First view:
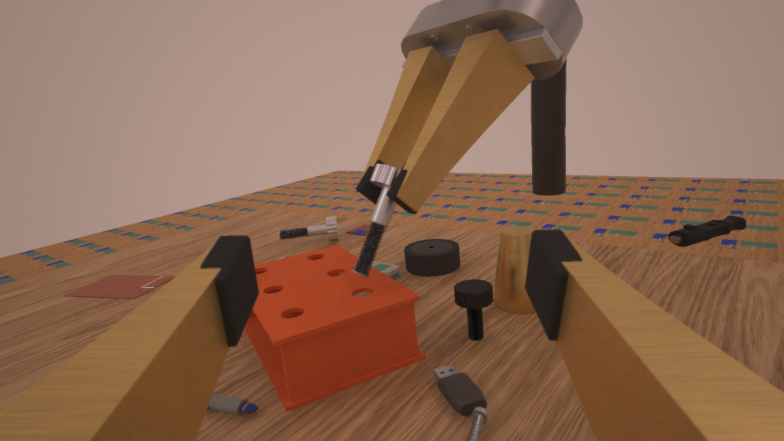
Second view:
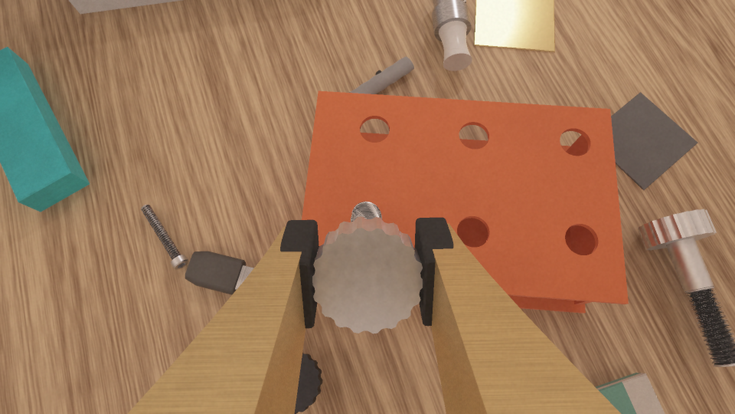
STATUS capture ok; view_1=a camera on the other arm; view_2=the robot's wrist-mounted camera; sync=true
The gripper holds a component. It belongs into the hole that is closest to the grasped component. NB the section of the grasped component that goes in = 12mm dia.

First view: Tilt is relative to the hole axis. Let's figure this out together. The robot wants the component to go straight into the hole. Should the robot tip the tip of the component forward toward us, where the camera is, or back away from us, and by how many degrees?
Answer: Back away from us, 16.3 degrees.
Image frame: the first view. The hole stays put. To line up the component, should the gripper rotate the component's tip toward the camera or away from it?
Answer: Rotate the tip 16.3° away from the camera.
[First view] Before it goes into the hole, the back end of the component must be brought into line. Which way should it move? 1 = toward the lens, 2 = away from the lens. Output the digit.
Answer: 1
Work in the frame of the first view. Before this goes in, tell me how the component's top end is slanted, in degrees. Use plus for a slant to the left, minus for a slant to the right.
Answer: -27.6°
